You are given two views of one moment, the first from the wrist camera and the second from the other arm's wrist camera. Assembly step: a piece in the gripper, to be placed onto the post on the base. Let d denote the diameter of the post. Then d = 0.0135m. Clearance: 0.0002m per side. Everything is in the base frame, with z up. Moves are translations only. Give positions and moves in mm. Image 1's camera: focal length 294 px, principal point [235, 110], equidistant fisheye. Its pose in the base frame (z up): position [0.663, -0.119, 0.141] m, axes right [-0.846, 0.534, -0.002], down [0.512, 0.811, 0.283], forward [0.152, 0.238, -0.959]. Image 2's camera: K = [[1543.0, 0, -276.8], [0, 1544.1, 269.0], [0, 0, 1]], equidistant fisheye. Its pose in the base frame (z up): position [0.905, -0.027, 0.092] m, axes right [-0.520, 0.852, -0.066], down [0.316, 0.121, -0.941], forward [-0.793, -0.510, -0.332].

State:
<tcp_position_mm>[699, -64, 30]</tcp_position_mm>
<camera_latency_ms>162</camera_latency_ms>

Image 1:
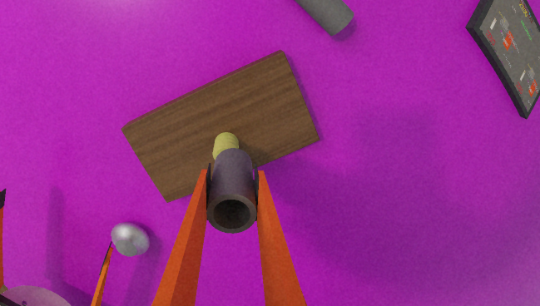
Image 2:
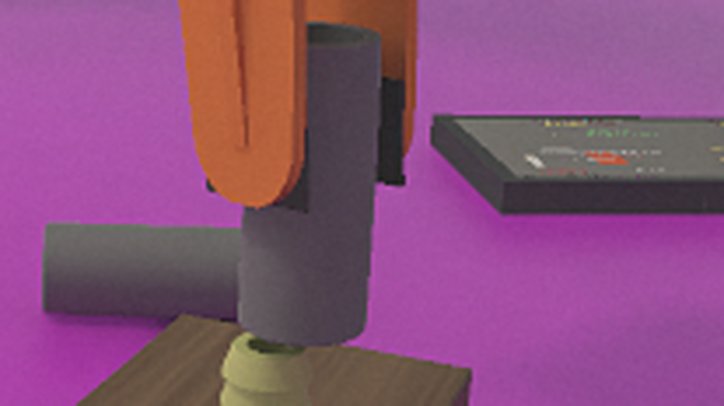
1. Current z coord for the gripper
30
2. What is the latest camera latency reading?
162 ms
